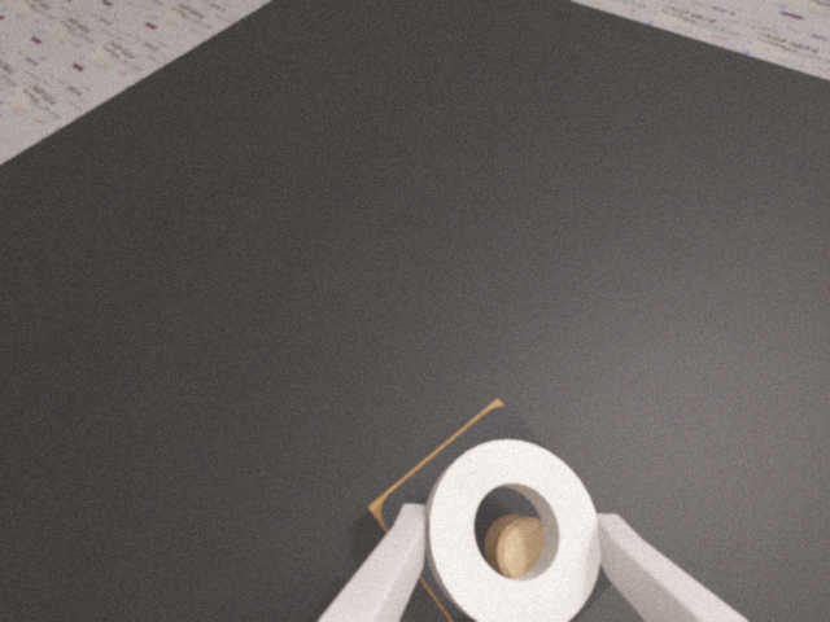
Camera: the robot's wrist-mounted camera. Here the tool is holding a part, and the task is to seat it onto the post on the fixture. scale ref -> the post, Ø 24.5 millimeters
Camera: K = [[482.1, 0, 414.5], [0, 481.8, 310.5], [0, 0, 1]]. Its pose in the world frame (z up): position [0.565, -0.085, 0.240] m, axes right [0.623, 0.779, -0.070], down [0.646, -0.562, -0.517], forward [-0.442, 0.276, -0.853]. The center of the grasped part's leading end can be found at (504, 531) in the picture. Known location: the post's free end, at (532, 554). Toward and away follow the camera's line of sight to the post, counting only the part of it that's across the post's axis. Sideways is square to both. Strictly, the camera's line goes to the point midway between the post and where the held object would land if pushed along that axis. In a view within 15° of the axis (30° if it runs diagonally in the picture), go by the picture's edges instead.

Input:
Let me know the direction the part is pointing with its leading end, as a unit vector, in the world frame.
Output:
[-0.21, -0.12, -0.97]
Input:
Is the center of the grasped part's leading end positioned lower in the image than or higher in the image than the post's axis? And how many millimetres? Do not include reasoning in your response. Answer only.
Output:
4.1 mm higher
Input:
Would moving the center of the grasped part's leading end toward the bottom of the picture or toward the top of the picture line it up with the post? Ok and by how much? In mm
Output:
4.1 mm down
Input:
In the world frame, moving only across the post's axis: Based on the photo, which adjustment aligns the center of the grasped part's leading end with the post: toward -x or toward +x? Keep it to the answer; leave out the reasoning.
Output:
+x
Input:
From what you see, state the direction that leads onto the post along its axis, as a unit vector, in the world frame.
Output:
[-0.24, 0.00, -0.97]
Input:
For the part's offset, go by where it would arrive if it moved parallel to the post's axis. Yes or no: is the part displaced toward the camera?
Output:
Yes
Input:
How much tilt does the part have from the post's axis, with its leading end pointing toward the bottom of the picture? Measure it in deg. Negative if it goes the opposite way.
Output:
7
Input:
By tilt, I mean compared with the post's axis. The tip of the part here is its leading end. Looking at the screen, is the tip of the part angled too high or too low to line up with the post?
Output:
Too low
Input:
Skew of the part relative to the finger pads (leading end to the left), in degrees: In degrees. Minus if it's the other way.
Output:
12
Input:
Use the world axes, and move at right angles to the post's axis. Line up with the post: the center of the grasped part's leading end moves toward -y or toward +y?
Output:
+y
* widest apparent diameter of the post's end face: 64 px
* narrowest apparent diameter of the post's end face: 55 px
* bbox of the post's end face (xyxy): [504, 523, 559, 587]
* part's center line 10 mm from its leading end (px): (513, 530)
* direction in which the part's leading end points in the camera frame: [-0.16, 0.43, 0.89]
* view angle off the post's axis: 18 deg
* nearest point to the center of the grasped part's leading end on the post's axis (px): (537, 557)
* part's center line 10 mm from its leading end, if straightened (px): (511, 533)
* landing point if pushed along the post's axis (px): (499, 529)
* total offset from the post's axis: 14.0 mm
